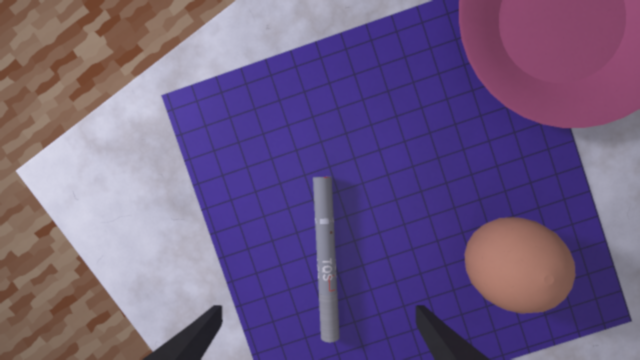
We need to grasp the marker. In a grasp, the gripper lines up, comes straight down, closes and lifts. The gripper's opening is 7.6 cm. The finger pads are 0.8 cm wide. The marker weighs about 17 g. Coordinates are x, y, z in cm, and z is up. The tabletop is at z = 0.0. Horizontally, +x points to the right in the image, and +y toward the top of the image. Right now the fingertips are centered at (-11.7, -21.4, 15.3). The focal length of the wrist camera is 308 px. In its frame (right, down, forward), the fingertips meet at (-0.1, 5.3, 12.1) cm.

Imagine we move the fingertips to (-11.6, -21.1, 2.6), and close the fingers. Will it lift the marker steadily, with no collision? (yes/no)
no
